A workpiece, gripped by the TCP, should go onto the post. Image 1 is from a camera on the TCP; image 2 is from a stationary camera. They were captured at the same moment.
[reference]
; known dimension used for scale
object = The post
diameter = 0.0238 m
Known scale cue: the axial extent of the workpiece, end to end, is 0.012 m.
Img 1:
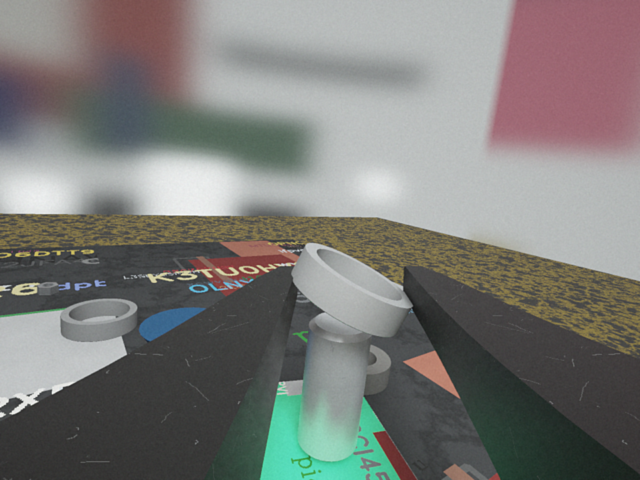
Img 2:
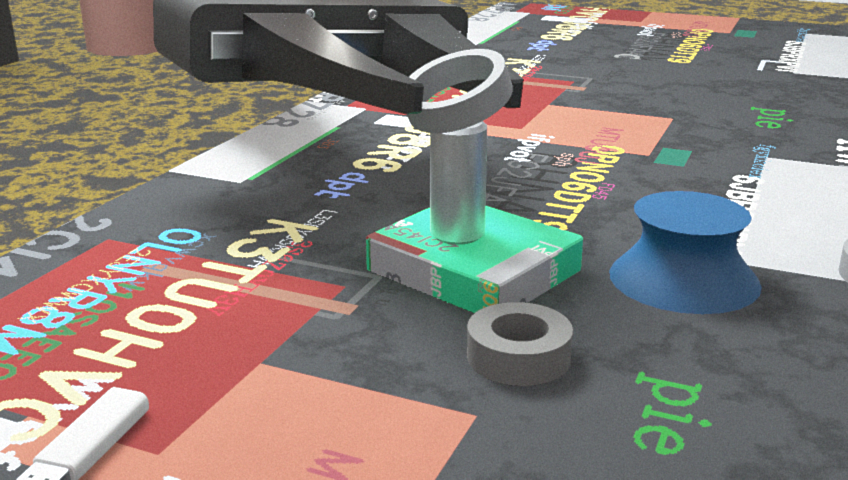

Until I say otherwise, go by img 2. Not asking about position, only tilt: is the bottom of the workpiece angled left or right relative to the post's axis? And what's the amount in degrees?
18.1° right
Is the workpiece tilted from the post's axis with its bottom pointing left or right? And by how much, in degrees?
18.1° right
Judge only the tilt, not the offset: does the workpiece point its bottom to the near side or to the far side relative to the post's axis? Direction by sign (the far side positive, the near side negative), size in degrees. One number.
12.5
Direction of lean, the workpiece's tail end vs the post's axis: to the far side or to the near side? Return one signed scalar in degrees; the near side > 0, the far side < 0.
12.5
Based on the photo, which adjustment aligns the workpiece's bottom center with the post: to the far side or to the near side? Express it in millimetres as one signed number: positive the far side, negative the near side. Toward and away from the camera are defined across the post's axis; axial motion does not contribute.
1.1
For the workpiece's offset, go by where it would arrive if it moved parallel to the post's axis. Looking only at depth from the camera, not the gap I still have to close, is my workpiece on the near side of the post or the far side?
It's on the near side.
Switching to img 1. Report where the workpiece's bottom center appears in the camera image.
(343, 300)
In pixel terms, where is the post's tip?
(341, 322)
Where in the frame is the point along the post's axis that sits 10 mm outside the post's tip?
(344, 297)
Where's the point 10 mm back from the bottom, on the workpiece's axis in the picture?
(356, 277)
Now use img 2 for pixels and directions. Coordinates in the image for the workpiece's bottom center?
(460, 102)
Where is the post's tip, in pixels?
(458, 121)
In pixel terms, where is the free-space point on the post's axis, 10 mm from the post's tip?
(458, 98)
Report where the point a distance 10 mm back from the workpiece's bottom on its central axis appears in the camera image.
(452, 81)
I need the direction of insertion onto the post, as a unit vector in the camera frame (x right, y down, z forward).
[0.01, 0.91, 0.41]
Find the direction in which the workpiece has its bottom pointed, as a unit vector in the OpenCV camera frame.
[0.32, 0.76, 0.56]
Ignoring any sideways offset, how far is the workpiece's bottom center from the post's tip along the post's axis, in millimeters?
8.3 mm
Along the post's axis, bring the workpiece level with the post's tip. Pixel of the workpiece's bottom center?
(460, 122)
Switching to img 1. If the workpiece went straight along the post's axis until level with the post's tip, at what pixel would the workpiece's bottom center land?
(341, 320)
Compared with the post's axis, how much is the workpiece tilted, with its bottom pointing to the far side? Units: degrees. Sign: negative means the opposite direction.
-2.4
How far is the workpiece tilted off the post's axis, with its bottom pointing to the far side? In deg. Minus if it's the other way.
-2.4
